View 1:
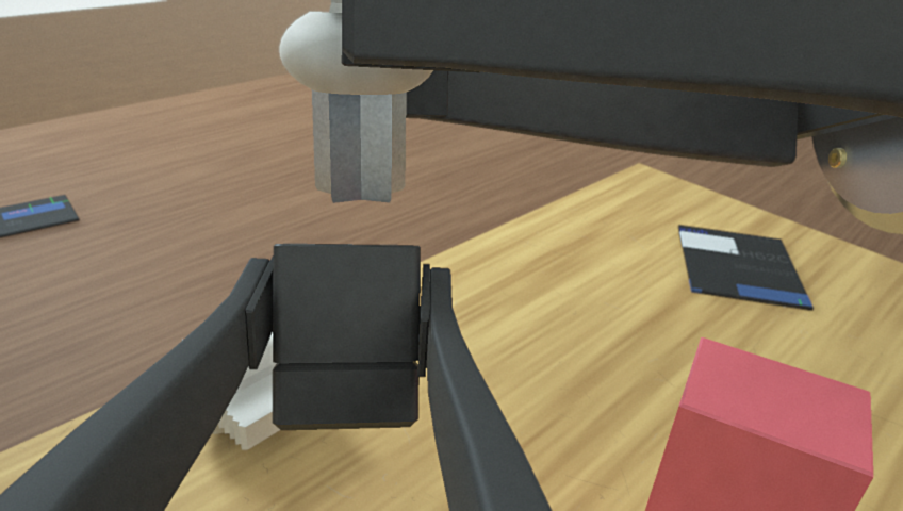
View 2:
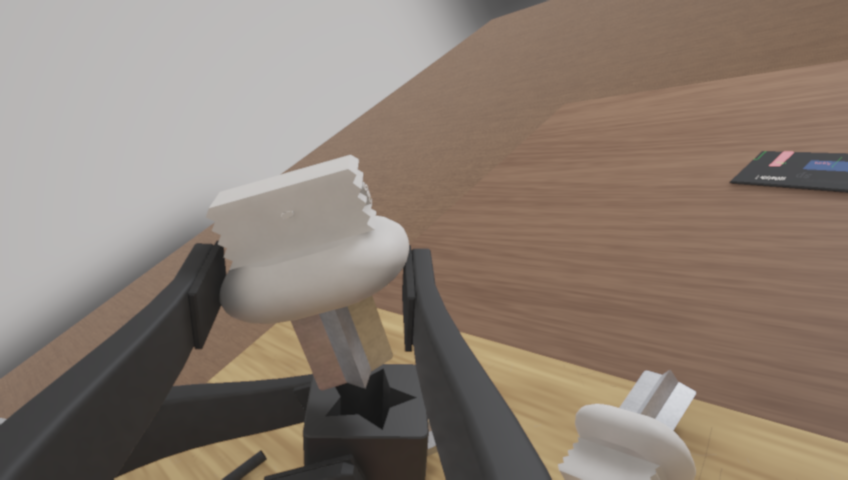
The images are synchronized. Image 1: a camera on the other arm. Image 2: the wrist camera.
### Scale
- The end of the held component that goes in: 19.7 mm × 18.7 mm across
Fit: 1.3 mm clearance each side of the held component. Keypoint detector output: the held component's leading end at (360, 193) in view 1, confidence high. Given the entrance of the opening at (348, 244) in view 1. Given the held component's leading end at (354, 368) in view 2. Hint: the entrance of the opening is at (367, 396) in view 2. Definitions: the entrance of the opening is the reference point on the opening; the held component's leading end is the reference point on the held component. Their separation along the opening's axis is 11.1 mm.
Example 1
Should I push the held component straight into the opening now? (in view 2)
Not yet. Tilt the held component's back end 18° to the right and 2° nearer to the camera, pivoting on its tip. Shift the held component 3.5 mm to the right and 2.4 mm further from the camera. Then guide it straight in.
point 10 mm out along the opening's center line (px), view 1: (349, 199)
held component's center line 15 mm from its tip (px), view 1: (360, 123)
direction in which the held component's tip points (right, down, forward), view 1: [-0.03, 0.94, 0.33]
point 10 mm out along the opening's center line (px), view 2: (368, 365)
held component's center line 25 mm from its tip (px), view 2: (321, 283)
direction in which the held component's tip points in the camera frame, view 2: [0.26, 0.87, 0.41]
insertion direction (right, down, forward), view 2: [-0.05, 0.90, 0.43]
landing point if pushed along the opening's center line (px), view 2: (354, 403)
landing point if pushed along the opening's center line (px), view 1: (360, 244)
